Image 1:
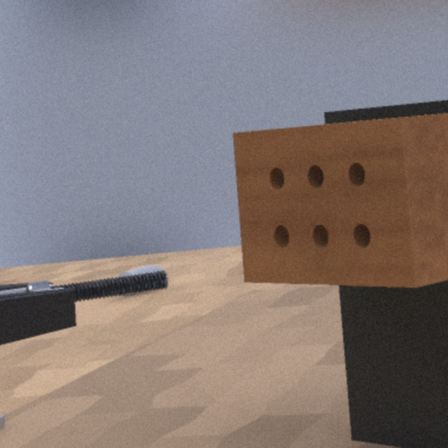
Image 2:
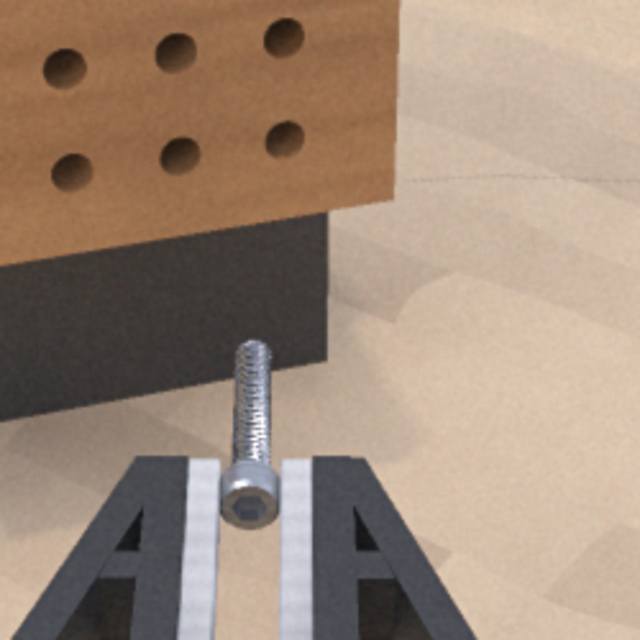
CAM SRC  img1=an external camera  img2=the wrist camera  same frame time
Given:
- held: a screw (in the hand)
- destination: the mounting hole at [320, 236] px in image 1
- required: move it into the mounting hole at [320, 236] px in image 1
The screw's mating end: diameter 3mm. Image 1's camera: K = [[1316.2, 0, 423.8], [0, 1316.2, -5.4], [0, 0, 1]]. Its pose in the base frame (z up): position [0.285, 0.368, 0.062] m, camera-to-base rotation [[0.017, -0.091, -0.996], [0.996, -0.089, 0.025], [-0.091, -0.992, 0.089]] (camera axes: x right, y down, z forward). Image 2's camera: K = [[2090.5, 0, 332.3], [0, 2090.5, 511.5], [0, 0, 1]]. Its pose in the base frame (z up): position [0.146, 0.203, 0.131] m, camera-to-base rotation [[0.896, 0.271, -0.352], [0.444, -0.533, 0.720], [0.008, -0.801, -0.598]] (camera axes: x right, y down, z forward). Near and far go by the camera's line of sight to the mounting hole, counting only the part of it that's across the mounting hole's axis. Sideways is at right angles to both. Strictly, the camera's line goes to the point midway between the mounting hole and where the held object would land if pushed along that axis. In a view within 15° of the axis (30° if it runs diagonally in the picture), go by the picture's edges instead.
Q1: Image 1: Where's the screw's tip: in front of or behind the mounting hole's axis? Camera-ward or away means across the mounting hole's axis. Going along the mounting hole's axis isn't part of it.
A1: behind
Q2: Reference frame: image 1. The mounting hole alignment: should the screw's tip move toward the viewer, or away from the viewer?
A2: toward
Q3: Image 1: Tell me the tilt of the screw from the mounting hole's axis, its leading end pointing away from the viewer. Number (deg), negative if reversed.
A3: -19
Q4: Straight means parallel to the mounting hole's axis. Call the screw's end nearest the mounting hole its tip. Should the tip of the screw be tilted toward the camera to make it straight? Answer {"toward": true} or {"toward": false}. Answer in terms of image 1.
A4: {"toward": false}
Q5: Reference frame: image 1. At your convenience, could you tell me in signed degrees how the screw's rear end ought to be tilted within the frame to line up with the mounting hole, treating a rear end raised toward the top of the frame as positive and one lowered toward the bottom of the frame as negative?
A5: -2°
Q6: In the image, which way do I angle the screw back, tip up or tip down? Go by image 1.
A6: Tip up
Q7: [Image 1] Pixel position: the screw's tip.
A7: x=165, y=279
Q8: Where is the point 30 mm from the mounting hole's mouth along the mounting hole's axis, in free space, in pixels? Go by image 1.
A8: x=177, y=261
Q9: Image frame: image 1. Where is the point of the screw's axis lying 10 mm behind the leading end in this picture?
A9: x=101, y=288
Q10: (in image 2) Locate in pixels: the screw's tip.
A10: x=253, y=355
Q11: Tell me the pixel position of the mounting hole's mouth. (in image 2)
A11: x=180, y=156
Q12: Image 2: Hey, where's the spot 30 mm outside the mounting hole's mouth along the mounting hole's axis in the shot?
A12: x=284, y=318
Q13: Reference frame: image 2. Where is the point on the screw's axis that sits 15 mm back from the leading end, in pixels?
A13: x=250, y=461
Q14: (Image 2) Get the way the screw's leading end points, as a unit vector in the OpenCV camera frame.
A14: [-0.02, -0.60, 0.80]
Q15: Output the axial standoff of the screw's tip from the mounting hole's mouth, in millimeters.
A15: 30.4 mm
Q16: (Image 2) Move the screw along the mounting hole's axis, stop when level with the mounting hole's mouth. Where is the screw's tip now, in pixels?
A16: x=151, y=187
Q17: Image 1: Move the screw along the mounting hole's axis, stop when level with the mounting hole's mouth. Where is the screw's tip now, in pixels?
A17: x=310, y=252
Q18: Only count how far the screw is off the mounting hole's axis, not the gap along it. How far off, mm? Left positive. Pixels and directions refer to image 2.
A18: 3.7 mm
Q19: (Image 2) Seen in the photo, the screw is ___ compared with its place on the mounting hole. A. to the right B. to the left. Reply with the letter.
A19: B
